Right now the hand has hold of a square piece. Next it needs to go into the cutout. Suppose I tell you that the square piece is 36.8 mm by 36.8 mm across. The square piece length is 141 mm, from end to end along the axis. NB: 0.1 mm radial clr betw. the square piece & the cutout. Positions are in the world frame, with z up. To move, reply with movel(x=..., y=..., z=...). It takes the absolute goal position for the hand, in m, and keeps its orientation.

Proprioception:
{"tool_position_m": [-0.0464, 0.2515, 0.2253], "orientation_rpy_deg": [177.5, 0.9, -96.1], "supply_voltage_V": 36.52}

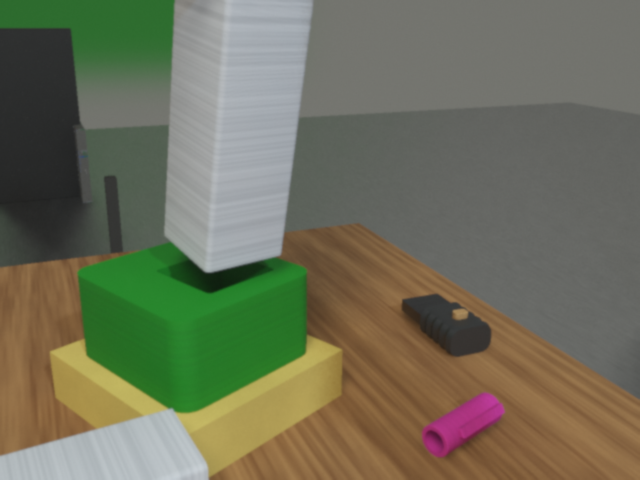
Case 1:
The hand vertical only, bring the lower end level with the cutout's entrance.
movel(x=-0.0464, y=0.2515, z=0.2114)
